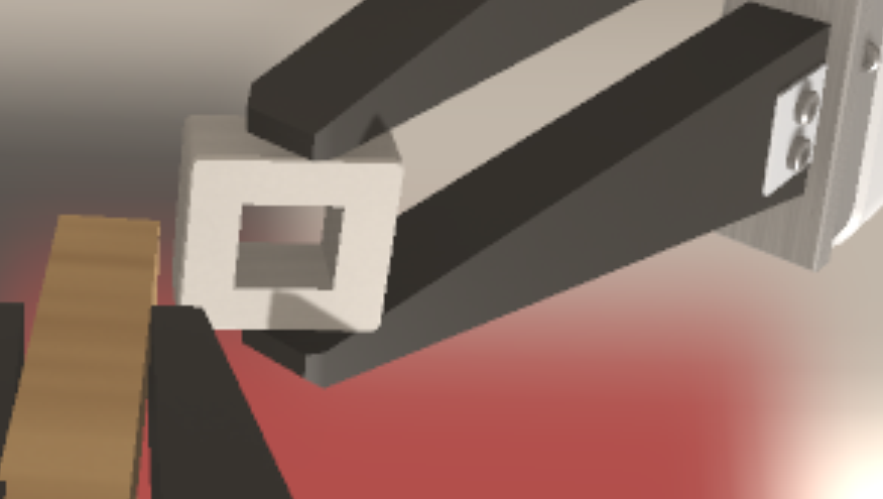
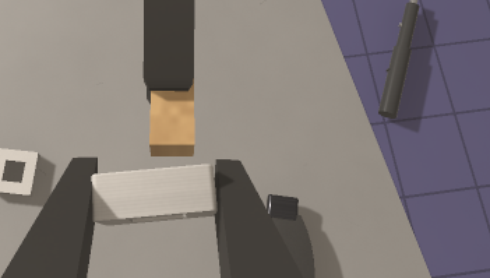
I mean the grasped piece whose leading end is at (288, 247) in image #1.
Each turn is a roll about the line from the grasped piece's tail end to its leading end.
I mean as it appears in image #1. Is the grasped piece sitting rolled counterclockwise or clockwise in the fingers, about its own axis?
Clockwise
